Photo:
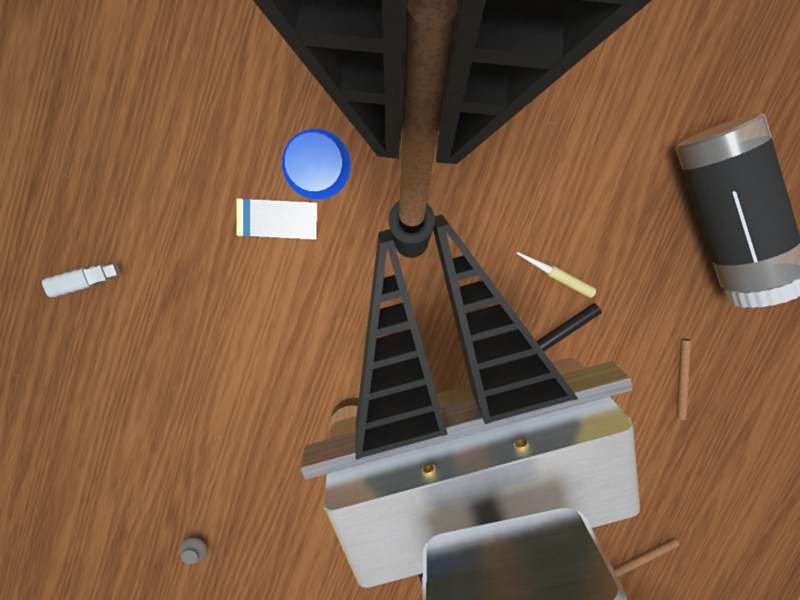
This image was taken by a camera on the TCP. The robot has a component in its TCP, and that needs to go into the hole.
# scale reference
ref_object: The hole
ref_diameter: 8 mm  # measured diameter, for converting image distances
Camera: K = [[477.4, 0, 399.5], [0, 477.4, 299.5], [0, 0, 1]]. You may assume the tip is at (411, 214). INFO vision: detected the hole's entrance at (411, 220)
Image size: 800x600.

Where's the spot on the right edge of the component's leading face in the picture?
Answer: (424, 214)
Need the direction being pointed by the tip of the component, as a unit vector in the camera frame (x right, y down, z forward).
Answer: [-0.02, 0.26, 0.97]
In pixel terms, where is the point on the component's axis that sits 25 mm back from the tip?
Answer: (416, 168)
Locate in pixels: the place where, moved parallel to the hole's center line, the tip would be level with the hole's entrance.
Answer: (411, 220)
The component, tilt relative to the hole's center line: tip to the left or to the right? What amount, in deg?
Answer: 2 deg left
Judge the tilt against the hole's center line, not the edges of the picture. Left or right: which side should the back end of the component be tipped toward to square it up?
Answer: Left
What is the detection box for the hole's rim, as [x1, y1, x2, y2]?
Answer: [398, 207, 424, 233]
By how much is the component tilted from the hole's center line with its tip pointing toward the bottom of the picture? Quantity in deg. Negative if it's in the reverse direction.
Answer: 15
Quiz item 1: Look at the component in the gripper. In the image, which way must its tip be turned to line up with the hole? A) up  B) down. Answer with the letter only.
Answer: A
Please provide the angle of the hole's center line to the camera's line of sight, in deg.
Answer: 9
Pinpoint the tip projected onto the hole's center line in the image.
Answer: (411, 214)
